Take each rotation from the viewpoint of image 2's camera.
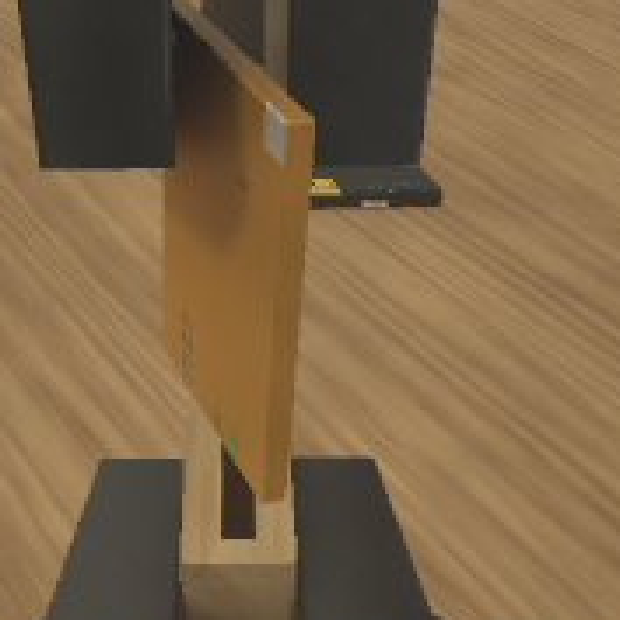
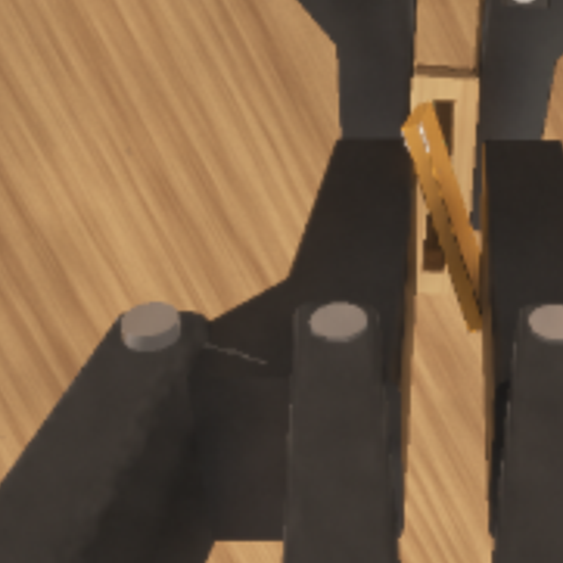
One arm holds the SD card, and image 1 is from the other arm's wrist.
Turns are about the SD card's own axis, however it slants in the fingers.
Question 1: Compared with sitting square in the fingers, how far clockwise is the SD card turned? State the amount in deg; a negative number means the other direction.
-18
